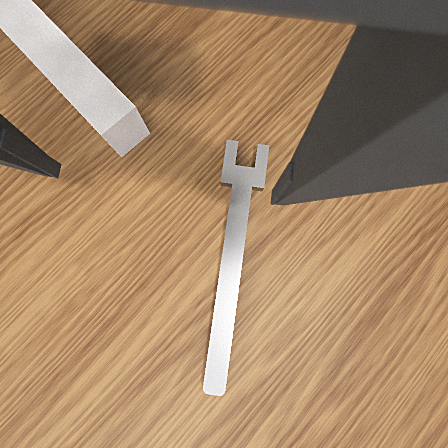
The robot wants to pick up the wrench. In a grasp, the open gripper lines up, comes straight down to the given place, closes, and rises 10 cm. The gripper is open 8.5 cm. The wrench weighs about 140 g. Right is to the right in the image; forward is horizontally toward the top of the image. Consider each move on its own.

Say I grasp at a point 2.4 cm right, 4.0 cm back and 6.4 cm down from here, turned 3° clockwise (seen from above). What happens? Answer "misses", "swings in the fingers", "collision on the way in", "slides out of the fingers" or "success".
misses

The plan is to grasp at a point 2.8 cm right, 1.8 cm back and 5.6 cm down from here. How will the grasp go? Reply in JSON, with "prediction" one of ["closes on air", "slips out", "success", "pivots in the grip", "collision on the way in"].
{"prediction": "closes on air"}

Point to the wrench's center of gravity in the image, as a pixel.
(233, 248)

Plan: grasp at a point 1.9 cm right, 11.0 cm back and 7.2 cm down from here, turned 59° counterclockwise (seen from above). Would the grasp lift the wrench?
No.

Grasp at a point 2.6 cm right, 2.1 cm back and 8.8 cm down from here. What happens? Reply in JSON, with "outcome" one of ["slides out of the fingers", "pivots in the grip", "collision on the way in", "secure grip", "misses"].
{"outcome": "collision on the way in"}

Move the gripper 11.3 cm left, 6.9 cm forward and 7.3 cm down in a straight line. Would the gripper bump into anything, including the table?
Yes

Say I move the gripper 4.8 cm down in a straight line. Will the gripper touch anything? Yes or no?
No
